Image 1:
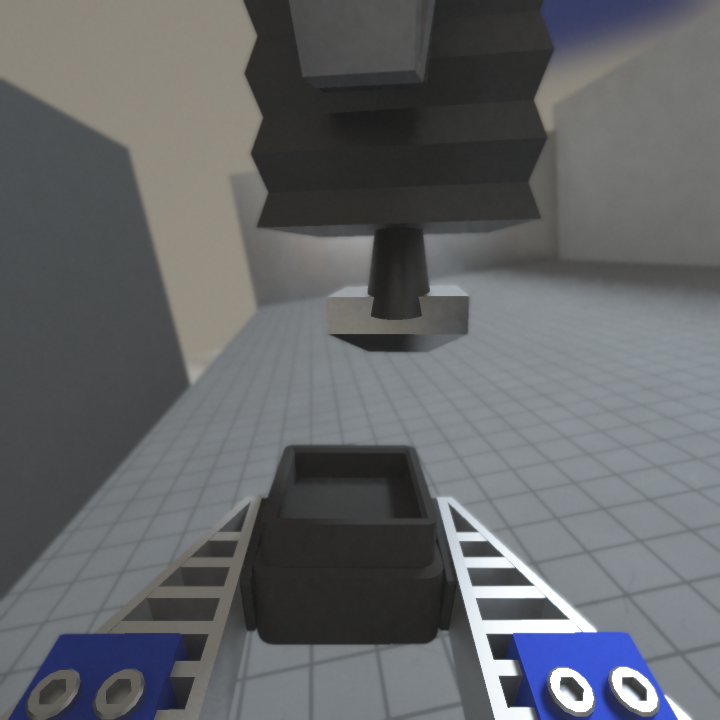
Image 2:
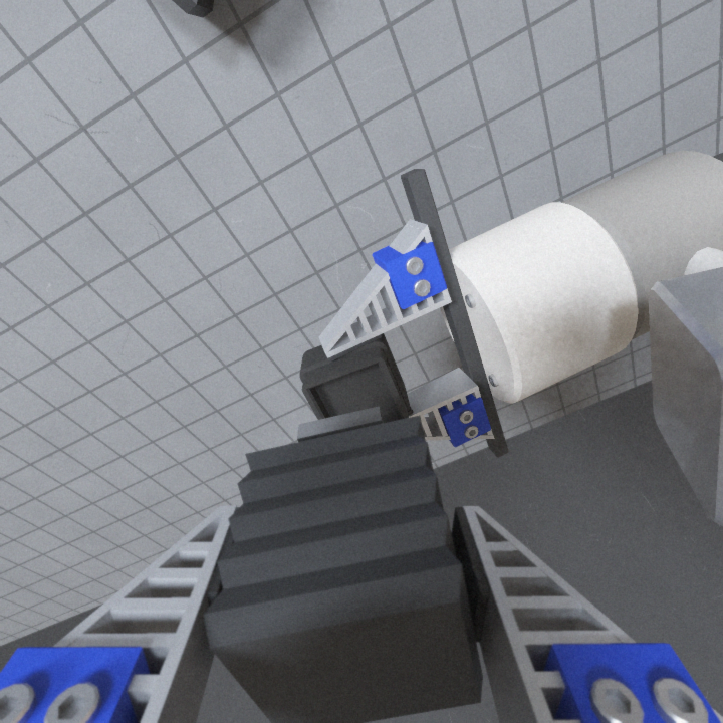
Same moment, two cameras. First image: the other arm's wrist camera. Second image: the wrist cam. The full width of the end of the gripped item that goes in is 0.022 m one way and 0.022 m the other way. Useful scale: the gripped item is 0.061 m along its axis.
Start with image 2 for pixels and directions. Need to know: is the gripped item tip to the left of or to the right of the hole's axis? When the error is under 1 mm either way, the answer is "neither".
Left
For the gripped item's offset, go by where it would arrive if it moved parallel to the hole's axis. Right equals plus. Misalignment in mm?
-3 mm
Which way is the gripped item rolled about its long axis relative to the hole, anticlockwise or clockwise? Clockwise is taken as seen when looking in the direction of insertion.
Clockwise
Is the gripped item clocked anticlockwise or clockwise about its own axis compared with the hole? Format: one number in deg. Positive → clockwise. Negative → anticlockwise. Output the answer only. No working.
8
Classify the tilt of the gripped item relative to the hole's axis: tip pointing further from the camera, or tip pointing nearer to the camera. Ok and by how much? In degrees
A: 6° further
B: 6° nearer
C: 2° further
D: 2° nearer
D
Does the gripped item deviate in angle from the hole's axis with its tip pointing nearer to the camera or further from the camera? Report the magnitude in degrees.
Nearer, 2°
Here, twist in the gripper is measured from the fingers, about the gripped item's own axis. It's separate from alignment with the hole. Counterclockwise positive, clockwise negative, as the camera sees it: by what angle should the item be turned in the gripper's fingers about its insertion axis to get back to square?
-14°
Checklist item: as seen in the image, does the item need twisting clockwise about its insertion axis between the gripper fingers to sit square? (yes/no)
Yes
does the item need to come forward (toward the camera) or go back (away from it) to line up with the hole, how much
back, 8 mm
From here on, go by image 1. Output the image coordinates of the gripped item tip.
(398, 346)
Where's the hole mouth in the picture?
(349, 477)
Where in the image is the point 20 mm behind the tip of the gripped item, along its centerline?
(398, 232)
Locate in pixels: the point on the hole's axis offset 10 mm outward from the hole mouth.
(350, 430)
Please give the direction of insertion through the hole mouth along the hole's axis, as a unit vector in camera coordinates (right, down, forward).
[-0.02, 0.97, 0.25]
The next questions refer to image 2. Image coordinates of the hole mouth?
(357, 405)
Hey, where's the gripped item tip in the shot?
(348, 435)
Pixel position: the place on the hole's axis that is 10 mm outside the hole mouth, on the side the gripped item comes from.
(358, 423)
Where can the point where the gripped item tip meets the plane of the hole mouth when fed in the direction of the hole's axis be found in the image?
(347, 386)
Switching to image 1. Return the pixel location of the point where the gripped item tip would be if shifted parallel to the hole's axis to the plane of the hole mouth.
(393, 477)
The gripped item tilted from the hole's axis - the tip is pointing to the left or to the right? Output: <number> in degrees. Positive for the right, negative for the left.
2
